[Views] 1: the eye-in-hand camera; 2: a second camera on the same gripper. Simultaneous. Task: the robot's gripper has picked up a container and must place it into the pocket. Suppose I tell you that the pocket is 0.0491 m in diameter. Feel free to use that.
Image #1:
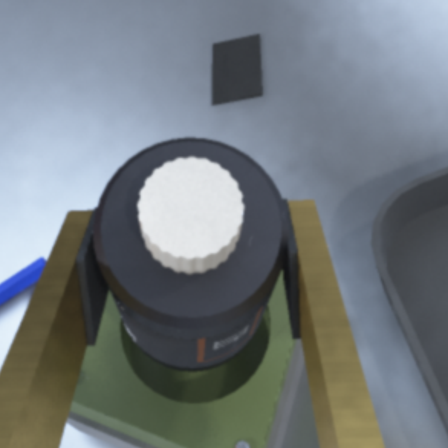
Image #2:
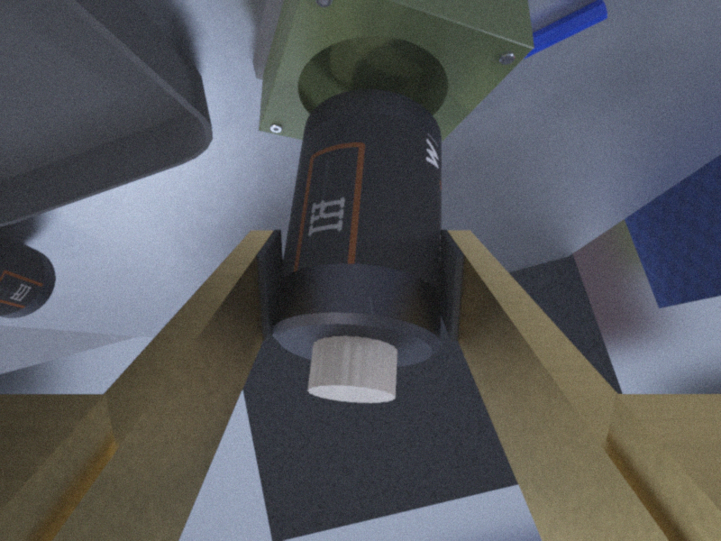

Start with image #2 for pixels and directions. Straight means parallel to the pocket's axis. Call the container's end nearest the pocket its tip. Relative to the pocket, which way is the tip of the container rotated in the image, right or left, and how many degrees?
Right, 4 degrees
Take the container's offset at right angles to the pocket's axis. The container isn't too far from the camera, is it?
Yes, it is.
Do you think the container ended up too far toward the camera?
No
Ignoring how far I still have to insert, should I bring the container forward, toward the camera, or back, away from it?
I should bring it forward.
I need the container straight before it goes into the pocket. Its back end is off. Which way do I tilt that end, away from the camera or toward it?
Away from the camera.
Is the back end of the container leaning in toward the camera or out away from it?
toward
